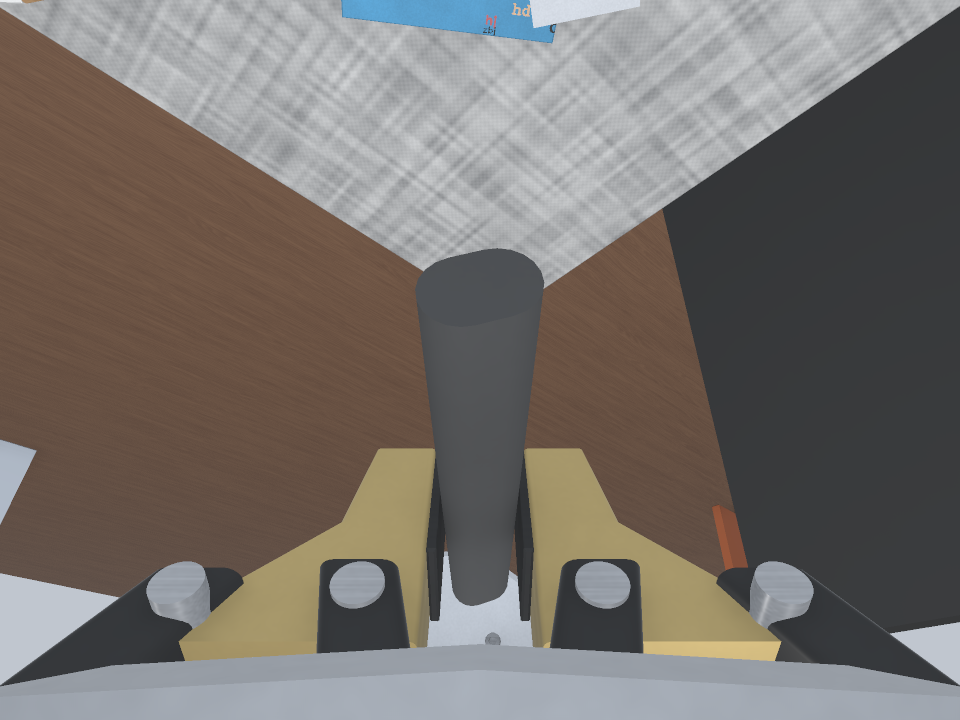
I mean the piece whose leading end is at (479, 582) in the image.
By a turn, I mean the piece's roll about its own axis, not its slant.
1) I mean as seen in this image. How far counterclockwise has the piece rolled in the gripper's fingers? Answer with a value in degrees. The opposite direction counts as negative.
18
